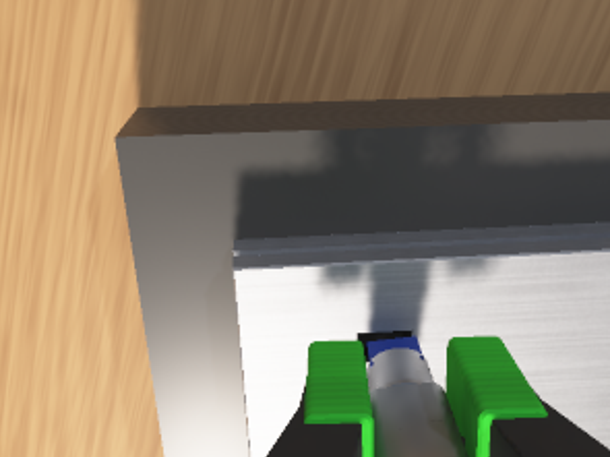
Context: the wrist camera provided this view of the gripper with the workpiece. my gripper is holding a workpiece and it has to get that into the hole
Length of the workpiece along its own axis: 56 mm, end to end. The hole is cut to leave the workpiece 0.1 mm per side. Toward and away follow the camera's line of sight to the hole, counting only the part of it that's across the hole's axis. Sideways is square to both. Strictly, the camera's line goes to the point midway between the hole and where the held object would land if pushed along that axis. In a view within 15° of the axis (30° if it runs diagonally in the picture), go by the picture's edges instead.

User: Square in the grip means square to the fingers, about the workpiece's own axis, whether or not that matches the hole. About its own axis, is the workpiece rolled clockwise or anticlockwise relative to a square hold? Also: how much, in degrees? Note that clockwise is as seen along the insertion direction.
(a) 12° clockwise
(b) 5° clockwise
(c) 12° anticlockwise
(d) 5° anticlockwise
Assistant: d
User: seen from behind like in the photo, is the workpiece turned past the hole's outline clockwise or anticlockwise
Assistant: anticlockwise
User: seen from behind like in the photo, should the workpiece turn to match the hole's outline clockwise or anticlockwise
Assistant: clockwise
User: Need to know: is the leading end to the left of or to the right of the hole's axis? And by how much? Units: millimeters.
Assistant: Right, 1.3 mm
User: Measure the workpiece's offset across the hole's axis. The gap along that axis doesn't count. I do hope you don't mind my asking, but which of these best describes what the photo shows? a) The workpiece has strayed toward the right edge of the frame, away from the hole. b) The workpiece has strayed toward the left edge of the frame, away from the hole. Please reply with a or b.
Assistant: a
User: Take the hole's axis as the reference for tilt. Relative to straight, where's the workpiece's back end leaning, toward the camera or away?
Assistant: It's leaning toward the camera.
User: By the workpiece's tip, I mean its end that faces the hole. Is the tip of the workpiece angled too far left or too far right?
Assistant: Too far right
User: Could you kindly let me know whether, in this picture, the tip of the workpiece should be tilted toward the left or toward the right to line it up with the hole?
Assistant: The tip should be tilted toward the left.
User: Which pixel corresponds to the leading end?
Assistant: (392, 350)
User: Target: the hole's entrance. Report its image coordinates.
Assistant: (384, 346)
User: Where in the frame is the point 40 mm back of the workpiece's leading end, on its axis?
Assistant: (412, 436)
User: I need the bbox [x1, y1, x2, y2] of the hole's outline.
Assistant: [359, 332, 409, 360]
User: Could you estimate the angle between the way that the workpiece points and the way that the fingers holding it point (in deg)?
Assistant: 0°
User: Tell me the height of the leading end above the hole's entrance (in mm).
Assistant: 1.8 mm
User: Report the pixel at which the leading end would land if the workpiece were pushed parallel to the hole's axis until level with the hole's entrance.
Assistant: (391, 346)
